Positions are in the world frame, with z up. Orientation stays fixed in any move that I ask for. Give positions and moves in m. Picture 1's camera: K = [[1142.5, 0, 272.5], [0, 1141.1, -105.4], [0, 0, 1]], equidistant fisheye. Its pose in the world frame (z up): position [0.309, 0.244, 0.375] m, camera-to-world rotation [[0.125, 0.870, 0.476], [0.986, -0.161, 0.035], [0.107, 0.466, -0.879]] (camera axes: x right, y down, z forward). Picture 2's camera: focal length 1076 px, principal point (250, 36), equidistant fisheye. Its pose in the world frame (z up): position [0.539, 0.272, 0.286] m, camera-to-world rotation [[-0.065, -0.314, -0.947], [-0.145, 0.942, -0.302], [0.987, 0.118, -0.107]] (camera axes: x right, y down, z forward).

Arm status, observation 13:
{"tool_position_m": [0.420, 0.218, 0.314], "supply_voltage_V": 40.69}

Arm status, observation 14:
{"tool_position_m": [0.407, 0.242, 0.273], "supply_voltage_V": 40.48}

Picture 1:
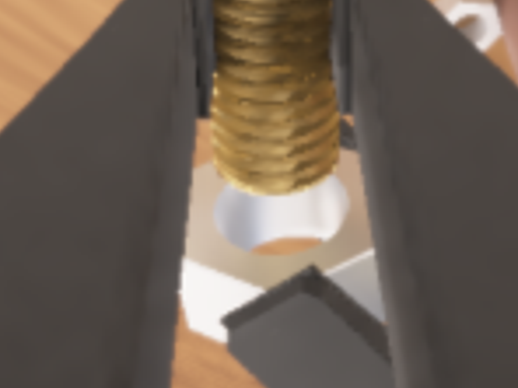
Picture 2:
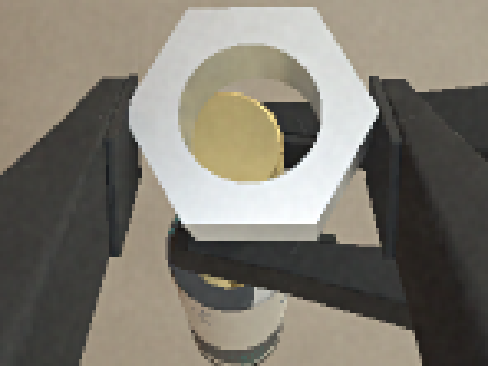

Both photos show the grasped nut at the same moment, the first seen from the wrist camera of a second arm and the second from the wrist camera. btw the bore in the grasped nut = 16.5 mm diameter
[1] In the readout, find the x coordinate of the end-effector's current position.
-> 0.407 m

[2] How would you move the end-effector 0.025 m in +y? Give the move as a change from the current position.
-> [0.000, 0.025, 0.000]

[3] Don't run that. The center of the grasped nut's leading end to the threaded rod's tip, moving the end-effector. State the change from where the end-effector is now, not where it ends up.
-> [-0.004, 0.000, -0.005]

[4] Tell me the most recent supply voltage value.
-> 40.48 V
